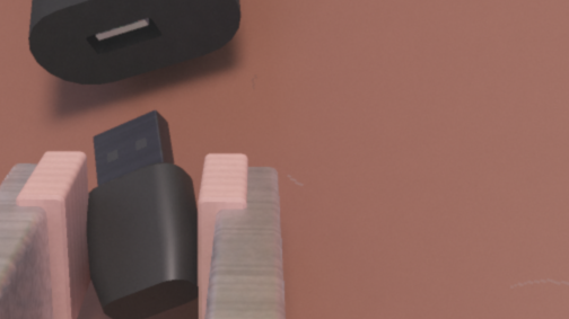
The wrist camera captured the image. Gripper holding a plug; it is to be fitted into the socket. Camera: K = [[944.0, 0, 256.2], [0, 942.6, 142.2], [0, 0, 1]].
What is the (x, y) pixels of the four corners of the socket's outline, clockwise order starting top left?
(84, 37), (150, 17), (163, 35), (98, 55)

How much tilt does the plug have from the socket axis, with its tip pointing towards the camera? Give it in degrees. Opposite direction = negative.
-1

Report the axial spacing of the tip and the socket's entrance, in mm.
19.7 mm

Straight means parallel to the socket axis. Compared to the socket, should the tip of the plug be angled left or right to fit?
Right.

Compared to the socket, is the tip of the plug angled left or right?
Left.

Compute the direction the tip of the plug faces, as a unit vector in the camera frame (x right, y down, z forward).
[-0.18, -0.80, 0.57]

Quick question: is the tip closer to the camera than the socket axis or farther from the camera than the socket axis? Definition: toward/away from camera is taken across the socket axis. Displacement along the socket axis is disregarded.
Farther

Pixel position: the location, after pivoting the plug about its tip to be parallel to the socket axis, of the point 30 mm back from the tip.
(128, 293)

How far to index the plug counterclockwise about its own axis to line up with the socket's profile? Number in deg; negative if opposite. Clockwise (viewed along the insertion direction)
-4

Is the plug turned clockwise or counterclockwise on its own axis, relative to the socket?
Counterclockwise

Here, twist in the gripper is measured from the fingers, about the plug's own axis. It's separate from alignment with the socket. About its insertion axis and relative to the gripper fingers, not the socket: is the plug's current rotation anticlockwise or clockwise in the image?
anticlockwise

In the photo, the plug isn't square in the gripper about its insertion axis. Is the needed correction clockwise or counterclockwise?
Clockwise

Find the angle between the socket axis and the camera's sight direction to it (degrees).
48 degrees

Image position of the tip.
(130, 128)

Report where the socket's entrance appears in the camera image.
(124, 36)

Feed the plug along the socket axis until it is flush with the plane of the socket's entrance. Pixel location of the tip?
(131, 39)

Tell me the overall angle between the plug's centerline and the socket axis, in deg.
6 degrees
